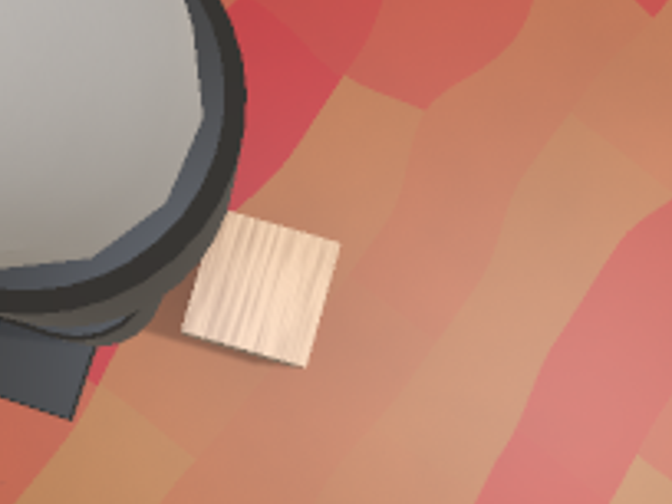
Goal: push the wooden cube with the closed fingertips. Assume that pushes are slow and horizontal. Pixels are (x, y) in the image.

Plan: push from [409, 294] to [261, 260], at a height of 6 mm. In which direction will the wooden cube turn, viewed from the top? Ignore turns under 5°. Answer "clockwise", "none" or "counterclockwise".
counterclockwise
